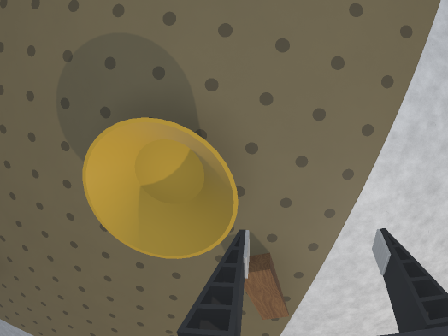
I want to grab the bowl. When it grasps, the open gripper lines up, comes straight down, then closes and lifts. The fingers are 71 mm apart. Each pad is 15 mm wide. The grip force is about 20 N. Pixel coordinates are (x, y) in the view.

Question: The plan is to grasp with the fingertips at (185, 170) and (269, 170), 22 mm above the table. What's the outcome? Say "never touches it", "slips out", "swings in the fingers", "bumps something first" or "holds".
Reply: swings in the fingers
